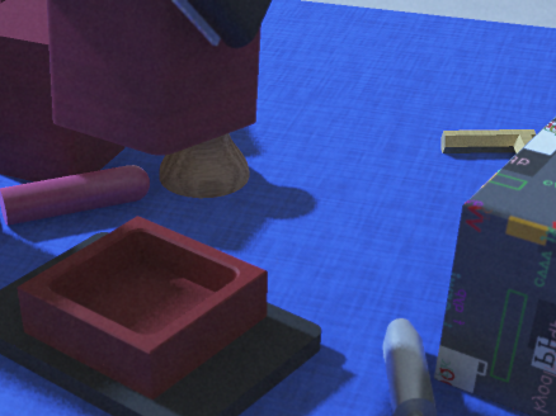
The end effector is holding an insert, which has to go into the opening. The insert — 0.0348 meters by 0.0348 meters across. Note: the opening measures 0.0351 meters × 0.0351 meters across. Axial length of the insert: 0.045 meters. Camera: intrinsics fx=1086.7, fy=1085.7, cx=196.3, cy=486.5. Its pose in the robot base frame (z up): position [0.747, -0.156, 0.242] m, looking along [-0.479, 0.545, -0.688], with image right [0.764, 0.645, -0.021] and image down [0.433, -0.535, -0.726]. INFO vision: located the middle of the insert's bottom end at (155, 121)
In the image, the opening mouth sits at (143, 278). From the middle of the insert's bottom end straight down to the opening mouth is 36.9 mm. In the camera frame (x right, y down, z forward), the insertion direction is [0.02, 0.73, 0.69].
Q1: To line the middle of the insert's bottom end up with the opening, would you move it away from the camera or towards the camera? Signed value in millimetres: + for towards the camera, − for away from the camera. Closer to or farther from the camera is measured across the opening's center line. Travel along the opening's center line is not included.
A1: 7

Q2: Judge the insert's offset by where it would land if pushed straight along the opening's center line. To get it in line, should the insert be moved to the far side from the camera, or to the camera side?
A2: To the camera side, 7 mm.

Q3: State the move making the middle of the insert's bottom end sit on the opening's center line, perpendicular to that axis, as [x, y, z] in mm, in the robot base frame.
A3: [1.3, -8.5, 0.0]

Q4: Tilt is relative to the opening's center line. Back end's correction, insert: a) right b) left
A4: b

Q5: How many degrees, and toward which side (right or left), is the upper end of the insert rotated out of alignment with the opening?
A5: 3° to the right

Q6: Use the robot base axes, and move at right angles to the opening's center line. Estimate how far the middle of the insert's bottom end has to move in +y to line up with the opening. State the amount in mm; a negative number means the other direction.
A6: -9

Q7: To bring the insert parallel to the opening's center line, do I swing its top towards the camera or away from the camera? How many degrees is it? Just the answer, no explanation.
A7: Towards, 8°

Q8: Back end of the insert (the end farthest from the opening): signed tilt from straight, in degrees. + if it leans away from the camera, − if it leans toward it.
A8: 8°

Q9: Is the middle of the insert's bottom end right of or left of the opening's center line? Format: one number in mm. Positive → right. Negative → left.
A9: 5

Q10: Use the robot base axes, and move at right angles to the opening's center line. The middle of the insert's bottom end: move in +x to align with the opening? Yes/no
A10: Yes

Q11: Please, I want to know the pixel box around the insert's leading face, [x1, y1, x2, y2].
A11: [46, 90, 262, 157]

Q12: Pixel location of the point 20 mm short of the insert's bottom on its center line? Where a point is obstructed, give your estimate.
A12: (155, 28)

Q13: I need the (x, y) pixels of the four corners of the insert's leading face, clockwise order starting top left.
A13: (46, 121), (150, 90), (262, 120), (161, 157)

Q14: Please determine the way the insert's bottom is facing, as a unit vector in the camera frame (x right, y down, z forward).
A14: [-0.02, 0.81, 0.58]

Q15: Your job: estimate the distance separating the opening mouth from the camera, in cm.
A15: 27.3 cm

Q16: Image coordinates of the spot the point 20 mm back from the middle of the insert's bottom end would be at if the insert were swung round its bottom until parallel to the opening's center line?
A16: (150, 32)
